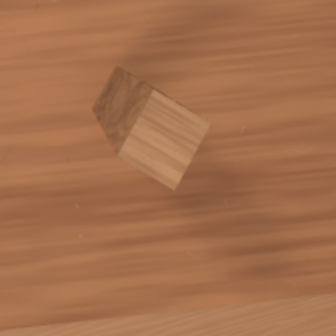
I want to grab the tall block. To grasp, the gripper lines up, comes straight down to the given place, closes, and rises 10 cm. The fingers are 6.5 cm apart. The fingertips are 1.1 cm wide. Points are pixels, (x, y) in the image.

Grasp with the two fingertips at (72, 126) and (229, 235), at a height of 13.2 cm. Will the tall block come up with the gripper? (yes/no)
no
